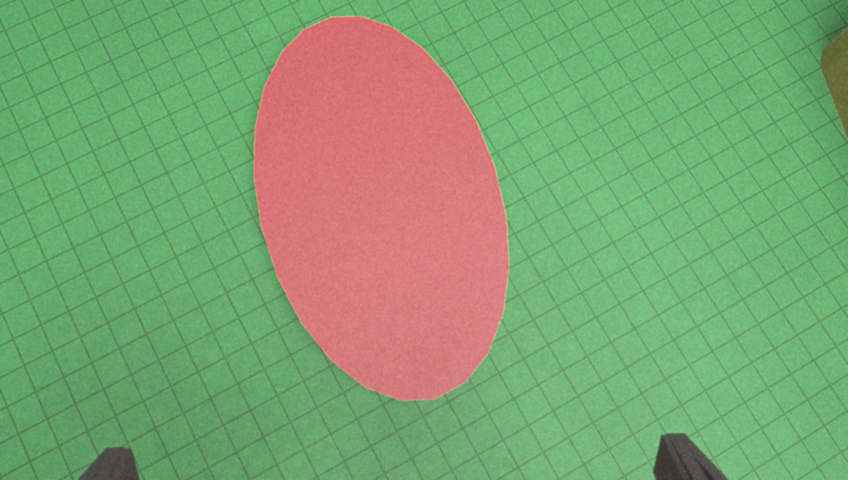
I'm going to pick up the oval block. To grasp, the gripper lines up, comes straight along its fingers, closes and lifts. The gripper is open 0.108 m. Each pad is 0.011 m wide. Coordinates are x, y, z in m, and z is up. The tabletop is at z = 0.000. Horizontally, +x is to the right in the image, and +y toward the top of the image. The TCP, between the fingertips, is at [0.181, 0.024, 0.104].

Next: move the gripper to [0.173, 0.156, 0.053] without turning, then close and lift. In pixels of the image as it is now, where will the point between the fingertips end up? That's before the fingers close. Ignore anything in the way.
[379, 19]

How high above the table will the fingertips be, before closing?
0.053 m

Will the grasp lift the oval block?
No.

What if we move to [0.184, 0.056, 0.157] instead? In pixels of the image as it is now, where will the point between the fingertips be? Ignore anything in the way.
[426, 266]
